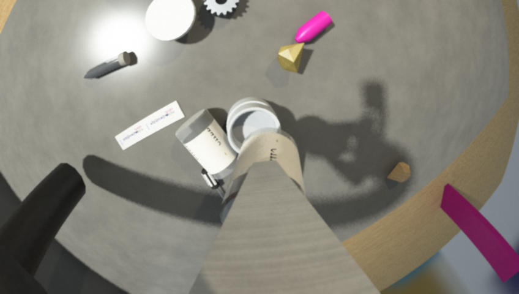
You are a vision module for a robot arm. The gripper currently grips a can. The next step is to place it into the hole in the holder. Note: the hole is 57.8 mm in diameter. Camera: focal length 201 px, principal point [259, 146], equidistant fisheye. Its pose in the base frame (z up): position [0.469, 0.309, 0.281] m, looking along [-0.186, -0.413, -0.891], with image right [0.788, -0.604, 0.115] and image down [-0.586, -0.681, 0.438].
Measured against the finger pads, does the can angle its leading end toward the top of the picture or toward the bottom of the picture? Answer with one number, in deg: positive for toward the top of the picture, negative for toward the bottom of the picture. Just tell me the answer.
0

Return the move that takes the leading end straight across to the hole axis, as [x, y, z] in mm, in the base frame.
[-9.9, 1.0, 0.0]

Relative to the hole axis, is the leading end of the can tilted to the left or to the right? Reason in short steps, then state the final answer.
Leading end at [269, 153]
10 mm back along its center line: [269, 158]
If it were straight, that would be at [271, 158]
The difference has a component of 2.1 px to the left
At about 1.09 px/mm, that's 2.1 / 1.09 = 1.9 mm
Its back end leans asin(1.9 / 10) = 11° that way, so its leading end points to the right
So: right

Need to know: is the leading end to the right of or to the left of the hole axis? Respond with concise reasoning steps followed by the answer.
Leading end at [269, 153], hole at [254, 133]
Gap along the axis ≈ 63.0 mm
Pushed straight in, it lands at [261, 129]
Its miss has a component of 7.7 px to the right
Scale that way ≈ 0.81 px/mm
Offset = 7.7 / 0.81 = 9.5 mm
So: right

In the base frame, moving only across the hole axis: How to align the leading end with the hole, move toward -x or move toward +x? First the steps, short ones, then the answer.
Move to the right ≈ -9.5 mm, along [0.92, -0.38, 0.00]
Move further from the camera ≈ 2.9 mm, along [-0.38, -0.92, 0.00]
x: -9.5 × 0.92 + 2.9 × -0.38 = -9.8 mm
So: -x

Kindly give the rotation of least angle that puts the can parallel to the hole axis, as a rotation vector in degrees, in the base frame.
[6, 10, 0]

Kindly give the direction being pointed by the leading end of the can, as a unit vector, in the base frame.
[0.17, -0.10, -0.98]
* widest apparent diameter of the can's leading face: 52 px
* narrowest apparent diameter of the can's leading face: 46 px
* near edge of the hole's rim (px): [248, 112]
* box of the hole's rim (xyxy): [231, 111, 277, 154]
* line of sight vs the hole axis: 23°
